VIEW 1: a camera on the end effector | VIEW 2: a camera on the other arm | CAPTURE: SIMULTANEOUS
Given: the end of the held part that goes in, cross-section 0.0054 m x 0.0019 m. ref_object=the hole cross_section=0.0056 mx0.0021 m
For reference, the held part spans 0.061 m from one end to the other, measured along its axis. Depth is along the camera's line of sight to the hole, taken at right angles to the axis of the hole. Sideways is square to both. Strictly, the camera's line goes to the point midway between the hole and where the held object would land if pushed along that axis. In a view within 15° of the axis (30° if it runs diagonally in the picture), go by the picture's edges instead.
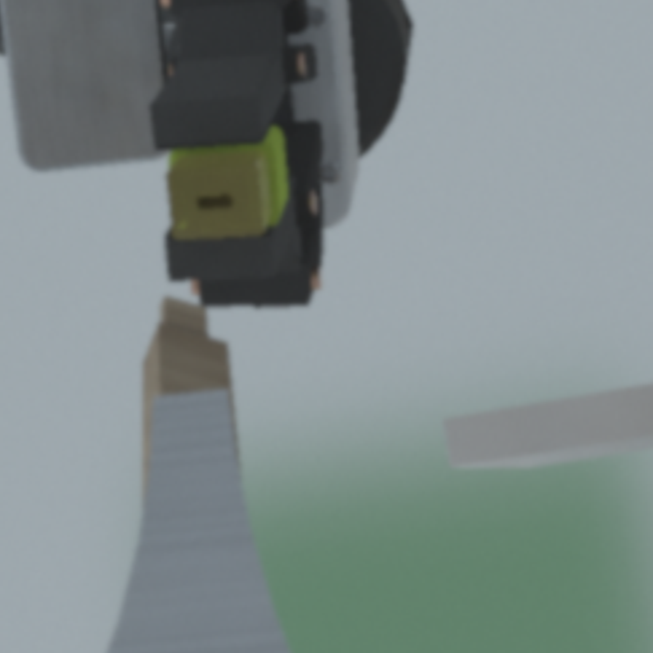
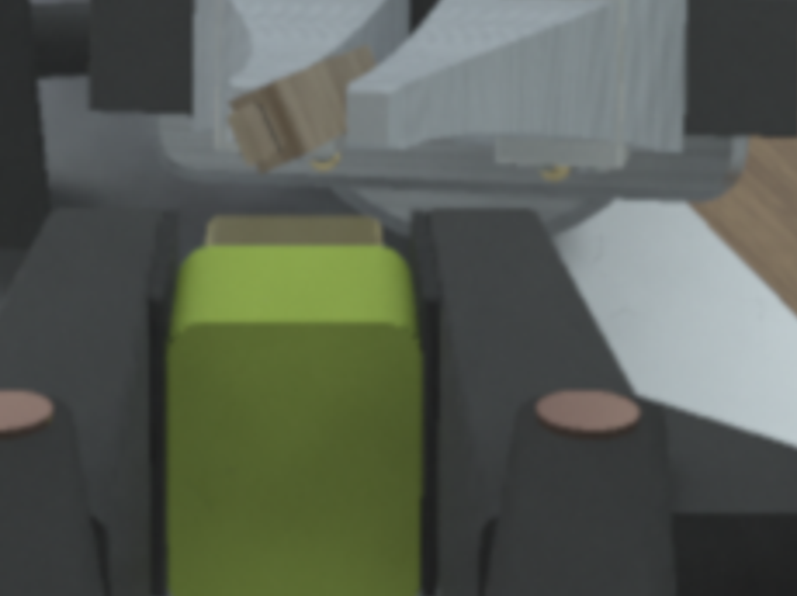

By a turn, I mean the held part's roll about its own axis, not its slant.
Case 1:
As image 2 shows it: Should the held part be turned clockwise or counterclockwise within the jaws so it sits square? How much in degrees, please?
clockwise, 26°
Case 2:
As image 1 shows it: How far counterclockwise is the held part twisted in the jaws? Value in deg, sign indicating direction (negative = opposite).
-26
